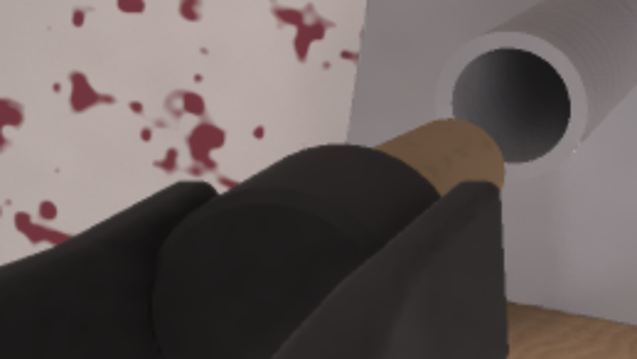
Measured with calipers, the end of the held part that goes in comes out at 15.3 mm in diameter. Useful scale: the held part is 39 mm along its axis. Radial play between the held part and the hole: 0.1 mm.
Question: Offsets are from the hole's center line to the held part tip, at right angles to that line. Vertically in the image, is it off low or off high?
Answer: Low

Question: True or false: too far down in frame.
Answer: True

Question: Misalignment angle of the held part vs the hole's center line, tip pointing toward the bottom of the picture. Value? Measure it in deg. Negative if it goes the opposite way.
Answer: 0

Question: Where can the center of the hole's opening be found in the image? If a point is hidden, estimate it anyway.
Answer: [511, 106]

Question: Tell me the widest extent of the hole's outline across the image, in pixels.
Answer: 120 px

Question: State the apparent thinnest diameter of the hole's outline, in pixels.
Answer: 113 px

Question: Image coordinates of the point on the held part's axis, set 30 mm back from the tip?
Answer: [326, 273]

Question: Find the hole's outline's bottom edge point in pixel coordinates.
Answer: [514, 163]

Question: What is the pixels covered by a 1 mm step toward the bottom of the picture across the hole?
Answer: 7.4

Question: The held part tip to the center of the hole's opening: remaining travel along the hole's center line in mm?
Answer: 21.5 mm

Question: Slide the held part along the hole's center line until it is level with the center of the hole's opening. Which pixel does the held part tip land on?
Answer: [513, 119]

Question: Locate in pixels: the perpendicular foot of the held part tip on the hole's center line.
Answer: [449, 154]
